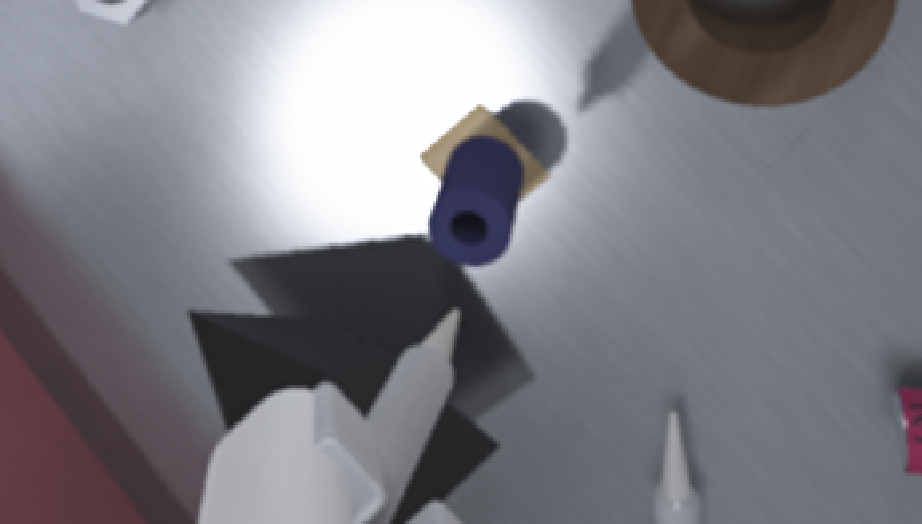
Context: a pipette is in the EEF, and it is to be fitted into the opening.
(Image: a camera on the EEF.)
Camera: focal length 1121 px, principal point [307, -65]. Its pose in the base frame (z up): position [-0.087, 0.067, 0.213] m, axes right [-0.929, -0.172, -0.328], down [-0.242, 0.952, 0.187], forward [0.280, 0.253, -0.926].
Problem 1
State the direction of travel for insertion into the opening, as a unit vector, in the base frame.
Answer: [0.06, -0.04, -1.00]
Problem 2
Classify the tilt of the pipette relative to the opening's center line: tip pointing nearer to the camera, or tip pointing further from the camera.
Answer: Further
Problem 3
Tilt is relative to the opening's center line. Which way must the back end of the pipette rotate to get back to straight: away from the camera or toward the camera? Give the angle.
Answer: Away from the camera, 2°
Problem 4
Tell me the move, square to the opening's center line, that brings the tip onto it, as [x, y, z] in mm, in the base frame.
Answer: [1.6, -1.1, 0.2]
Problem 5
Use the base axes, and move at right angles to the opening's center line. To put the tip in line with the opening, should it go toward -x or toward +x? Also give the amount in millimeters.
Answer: +x, 1.6 mm
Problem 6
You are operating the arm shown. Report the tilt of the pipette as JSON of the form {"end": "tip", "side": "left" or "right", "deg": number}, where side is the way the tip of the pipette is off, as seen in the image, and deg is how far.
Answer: {"end": "tip", "side": "right", "deg": 6}
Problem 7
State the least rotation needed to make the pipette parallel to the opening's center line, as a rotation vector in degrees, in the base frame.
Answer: [-3, -6, 0]
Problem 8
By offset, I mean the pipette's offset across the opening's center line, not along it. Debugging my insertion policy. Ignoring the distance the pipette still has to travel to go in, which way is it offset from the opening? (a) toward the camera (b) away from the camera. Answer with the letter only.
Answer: b
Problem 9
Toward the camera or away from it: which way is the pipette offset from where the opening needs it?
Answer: Away
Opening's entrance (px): [468, 228]
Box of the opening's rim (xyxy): [450, 210, 488, 245]
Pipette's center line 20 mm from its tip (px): [422, 379]
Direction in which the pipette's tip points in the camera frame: [0.36, -0.17, 0.91]
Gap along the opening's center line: 25.0 mm
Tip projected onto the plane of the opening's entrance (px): [476, 236]
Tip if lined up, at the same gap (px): [447, 303]
